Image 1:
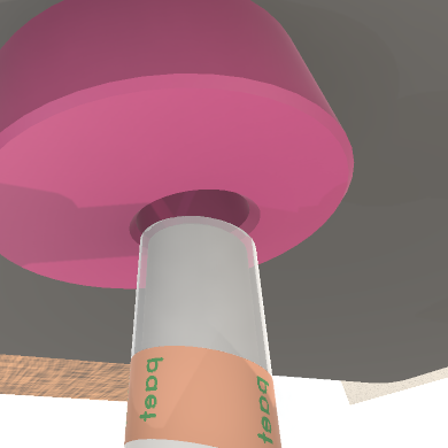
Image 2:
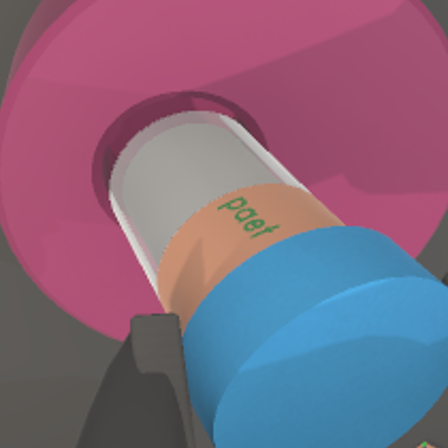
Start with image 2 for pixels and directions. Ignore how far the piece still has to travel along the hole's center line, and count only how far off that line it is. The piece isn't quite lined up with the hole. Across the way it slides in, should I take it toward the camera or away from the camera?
away
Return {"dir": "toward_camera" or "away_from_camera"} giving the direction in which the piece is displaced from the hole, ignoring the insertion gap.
{"dir": "toward_camera"}
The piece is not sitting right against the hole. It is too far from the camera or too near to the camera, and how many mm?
Too near to the camera, by 1.1 mm.
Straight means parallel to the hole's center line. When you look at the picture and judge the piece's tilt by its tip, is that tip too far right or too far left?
The tip is too far left.
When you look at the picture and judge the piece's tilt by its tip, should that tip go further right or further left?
The tip should go further right.
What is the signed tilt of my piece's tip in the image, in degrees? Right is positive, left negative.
-11°
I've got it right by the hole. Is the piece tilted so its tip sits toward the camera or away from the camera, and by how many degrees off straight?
Tip toward the camera, 3°
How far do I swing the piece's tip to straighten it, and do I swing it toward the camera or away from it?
3°, away from the camera
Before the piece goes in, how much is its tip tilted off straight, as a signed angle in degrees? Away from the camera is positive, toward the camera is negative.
-3°
